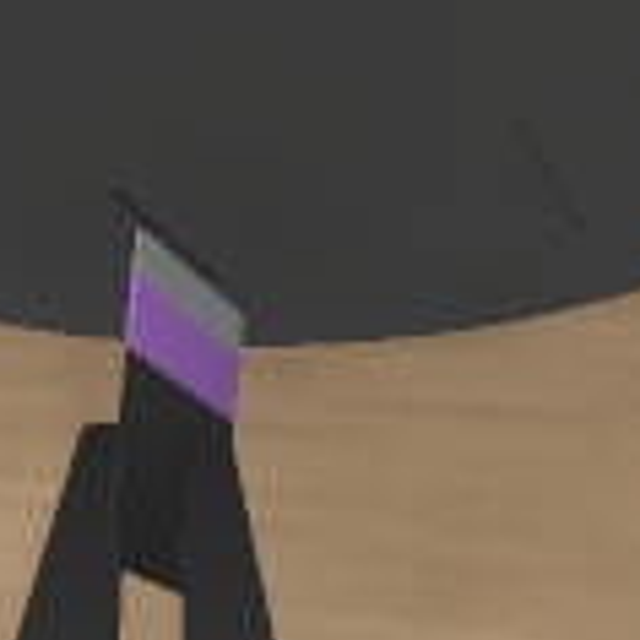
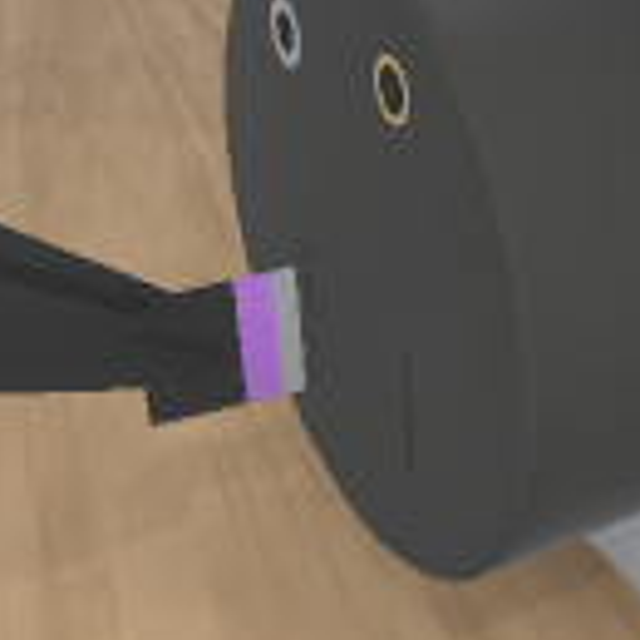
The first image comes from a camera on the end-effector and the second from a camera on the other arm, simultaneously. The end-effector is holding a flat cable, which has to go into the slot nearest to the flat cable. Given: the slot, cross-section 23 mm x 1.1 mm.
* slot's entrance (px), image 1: [168, 242]
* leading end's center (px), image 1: [193, 276]
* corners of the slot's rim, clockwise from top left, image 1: [104, 193], [117, 190], [224, 284], [213, 286]
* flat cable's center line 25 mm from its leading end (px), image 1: [167, 571]
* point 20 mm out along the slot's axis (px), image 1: [165, 470]
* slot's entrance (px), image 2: [310, 310]
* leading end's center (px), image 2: [299, 329]
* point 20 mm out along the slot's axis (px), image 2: [194, 343]
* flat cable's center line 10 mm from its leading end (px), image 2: [240, 343]
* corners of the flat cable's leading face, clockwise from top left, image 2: [293, 267], [294, 269], [305, 387], [304, 386]
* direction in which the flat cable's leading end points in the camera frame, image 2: [0.95, -0.23, 0.22]
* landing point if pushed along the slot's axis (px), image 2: [315, 324]
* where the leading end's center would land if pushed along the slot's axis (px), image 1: [193, 247]
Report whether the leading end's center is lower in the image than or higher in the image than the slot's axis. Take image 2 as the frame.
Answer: lower
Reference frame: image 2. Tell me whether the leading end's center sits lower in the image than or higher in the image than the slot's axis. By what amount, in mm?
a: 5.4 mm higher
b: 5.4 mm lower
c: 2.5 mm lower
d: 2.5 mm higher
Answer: c
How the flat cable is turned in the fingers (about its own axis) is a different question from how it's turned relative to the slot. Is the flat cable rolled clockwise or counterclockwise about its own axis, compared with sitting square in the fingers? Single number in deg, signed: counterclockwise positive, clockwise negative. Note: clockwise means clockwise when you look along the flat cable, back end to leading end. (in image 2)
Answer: 22
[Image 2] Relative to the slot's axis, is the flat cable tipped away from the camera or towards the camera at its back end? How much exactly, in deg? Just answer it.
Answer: away, 4°
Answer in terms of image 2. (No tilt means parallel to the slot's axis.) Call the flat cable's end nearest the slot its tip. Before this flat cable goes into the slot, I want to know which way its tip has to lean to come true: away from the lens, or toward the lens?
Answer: Away from the lens
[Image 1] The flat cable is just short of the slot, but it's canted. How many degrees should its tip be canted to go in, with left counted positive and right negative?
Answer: +5°
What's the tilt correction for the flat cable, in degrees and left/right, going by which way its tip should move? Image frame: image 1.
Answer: 5° left
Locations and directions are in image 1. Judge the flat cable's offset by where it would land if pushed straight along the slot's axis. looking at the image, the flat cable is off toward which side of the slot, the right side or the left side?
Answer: the right side
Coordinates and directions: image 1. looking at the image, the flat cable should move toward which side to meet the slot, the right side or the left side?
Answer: the left side
